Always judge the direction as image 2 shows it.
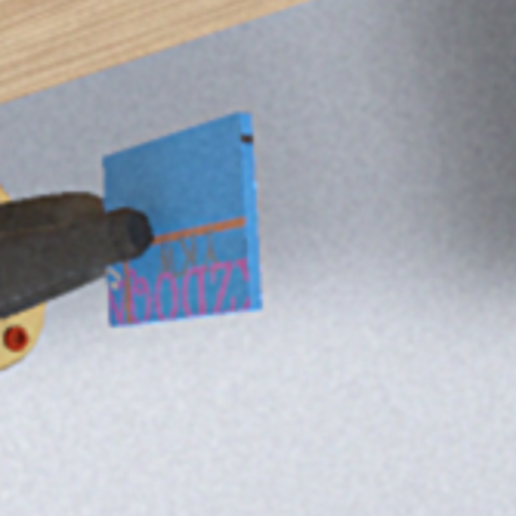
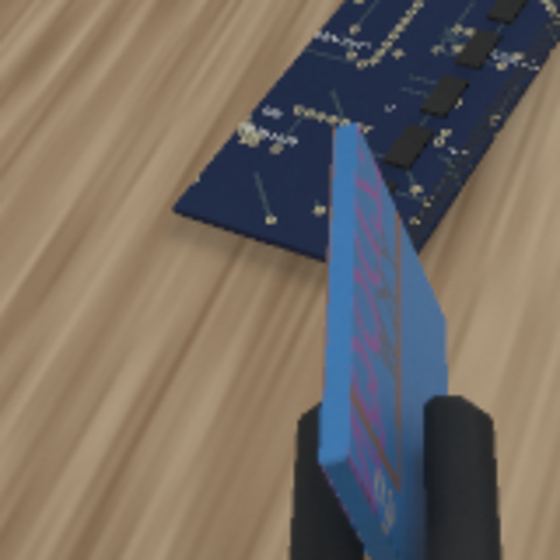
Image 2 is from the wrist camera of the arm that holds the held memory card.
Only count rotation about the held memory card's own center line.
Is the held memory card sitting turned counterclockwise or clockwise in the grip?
counterclockwise
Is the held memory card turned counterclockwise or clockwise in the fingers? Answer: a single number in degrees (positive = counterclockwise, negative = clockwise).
18.4
